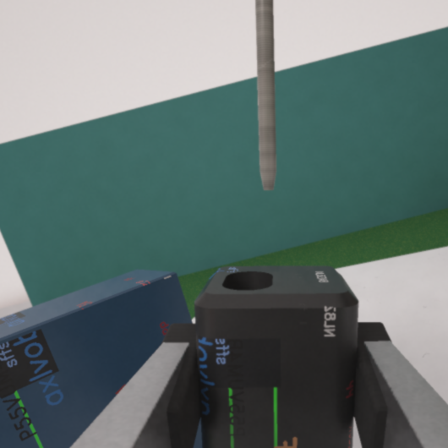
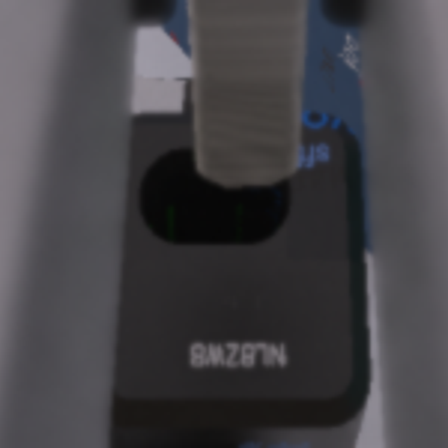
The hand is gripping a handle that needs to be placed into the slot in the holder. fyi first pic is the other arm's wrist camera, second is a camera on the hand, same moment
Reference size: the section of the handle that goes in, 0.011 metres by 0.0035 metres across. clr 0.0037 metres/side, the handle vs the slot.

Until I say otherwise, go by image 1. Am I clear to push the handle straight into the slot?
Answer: Not yet. Shift the handle 5 mm left and 3 mm towards the camera. Then slide it straight in.
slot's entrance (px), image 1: (248,280)
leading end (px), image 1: (268,189)
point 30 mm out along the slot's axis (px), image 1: (245,138)
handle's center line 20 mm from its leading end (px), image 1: (266,90)
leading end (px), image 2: (247,175)
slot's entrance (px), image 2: (215,195)
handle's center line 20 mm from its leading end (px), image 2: (248,97)
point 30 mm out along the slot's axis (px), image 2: (216,92)
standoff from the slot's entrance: 20 mm
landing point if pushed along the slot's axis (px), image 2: (244,238)
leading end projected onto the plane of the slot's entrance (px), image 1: (269,276)
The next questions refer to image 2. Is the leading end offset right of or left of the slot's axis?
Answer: right
